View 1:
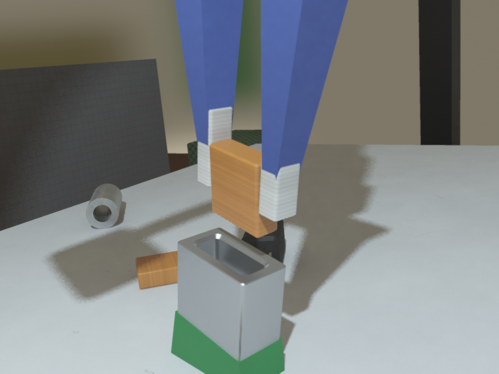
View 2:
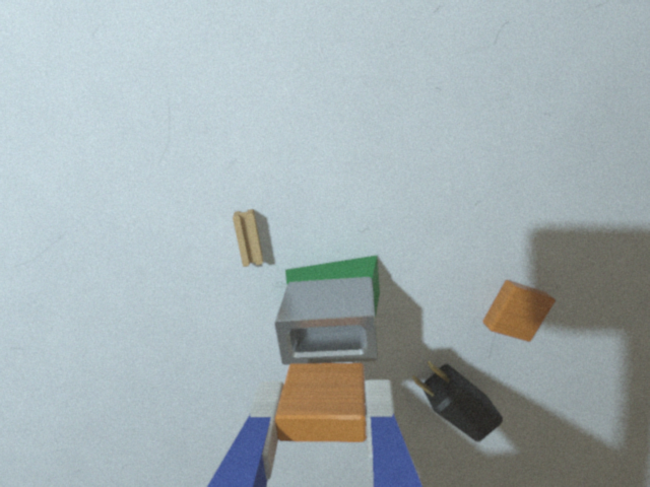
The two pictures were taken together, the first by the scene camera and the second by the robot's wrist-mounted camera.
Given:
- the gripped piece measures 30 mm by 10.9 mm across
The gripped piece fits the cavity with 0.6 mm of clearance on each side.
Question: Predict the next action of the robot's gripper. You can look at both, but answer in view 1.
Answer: Tilt the gripped piece's rear end 4 degrees right and 3 degrees to the far side, pivoting on its leading end. Turn it 3 degrees counterclockwise, as seen from its rear end. Shift the gripped piece 4.8 mm left and 4.7 mm to the near side. Then slide it straight in.
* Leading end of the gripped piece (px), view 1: [243, 221]
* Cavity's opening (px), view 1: [230, 253]
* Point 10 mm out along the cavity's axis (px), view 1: [231, 230]
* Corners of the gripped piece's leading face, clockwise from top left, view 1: [213, 212], [231, 205], [275, 230], [257, 238]
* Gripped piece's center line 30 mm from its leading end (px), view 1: [242, 151]
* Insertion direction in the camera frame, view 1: [-0.05, 0.92, 0.38]
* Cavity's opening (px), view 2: [326, 341]
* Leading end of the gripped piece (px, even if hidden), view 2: [326, 373]
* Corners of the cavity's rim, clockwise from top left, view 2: [288, 331], [362, 327], [364, 351], [292, 354]
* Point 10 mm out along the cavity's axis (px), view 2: [324, 356]
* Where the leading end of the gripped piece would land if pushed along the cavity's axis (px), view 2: [328, 354]
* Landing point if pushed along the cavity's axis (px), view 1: [242, 247]
